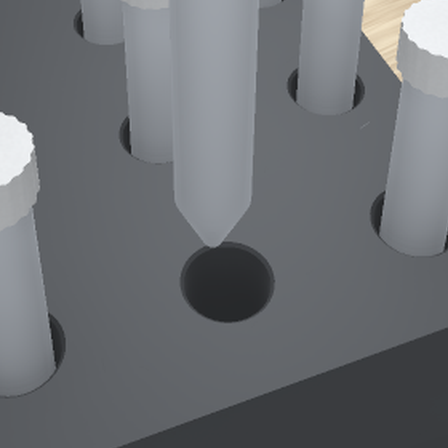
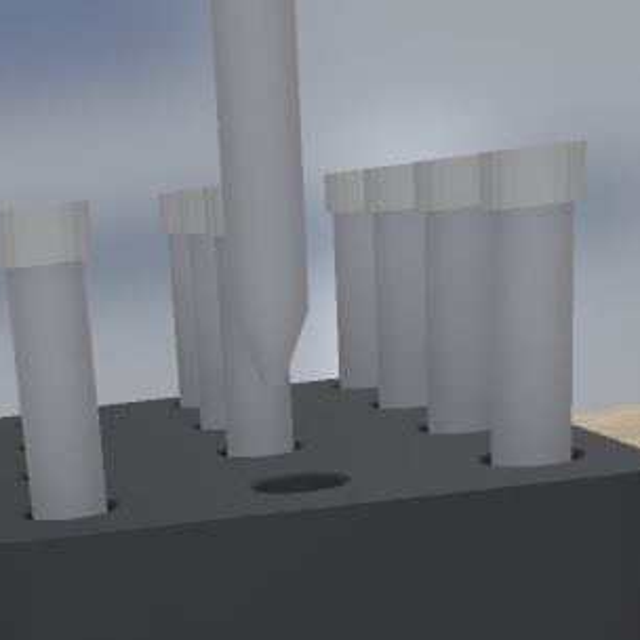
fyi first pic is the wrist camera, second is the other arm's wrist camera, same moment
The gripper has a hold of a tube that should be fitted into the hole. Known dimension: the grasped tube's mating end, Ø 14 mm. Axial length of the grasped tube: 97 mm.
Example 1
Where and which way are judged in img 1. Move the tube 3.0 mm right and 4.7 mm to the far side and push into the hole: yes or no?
Yes. It's already straight, so go ahead.
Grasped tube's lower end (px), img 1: (212, 239)
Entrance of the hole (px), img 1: (227, 280)
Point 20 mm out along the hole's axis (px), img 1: (228, 215)
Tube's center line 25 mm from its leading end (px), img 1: (213, 145)
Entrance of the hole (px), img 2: (299, 482)
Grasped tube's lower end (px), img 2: (272, 385)
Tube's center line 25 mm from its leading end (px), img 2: (265, 240)
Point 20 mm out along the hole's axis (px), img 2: (294, 373)
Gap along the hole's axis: 18.8 mm
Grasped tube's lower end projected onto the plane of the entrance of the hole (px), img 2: (278, 488)
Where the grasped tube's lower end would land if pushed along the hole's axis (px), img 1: (212, 301)
